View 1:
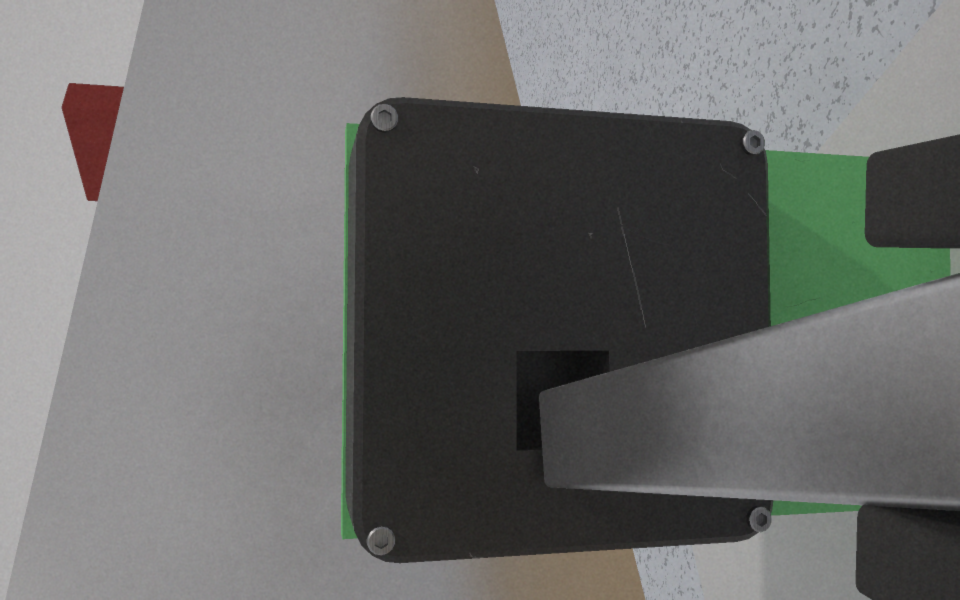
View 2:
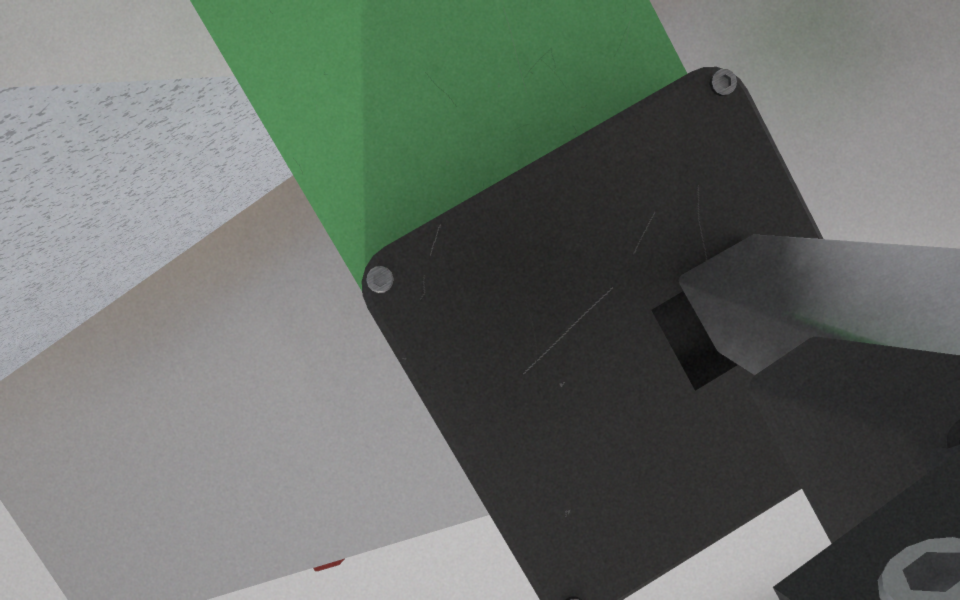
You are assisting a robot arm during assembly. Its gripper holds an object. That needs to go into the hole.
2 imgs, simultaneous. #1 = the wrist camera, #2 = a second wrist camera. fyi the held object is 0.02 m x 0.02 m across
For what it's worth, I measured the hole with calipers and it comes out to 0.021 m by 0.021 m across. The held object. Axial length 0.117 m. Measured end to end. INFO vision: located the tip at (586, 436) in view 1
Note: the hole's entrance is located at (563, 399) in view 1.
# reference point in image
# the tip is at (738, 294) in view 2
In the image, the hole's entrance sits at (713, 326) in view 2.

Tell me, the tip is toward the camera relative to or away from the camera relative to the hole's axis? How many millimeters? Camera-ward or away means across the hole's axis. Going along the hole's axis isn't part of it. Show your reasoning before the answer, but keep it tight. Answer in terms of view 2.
View 2: tip at (738, 294), hole at (713, 326)
View 1: tip at (586, 436), hole at (563, 399)
Let g be the gap along the axis, d the offset away from view 2's camera, and s the offset downward in view 2
s ≈ -8.0 mm
In view 2 it looks 3.6 mm out along the axis: 0.4 g + 0.91 d + 0.05 s = 3.6
In view 1 it looks 6.2 mm out along the axis: 0.34 g - 0.43 d - 0.84 s = 6.2
Solving: g = 2.6 mm, d = 3.3 mm
So: away, 3.3 mm
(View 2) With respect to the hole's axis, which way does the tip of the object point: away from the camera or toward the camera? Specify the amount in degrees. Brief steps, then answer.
If it were straight, the object would be seen about 25° from end-on
It's seen about 17° from end-on
Its rear end leans 25 - 17 = 8° toward the camera, so its tip points away from the camera
So: away, 8°
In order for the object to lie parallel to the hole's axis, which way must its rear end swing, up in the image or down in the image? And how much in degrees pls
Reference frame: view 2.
up, 4°
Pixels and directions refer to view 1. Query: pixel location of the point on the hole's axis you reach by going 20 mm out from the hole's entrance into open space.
(598, 407)
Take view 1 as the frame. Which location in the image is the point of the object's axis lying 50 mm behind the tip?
(714, 423)
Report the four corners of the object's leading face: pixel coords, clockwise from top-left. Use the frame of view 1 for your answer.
(538, 390), (625, 388), (633, 482), (544, 487)
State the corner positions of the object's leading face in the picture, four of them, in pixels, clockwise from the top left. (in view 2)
(676, 278), (757, 231), (801, 310), (720, 355)
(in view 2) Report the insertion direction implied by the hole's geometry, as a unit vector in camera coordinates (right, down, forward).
[-0.12, -0.06, 0.99]
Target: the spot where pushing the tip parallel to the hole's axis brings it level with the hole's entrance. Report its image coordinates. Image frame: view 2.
(733, 293)
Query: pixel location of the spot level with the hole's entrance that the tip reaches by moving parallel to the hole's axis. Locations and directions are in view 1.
(581, 435)
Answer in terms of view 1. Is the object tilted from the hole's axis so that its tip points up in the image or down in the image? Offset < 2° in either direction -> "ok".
down
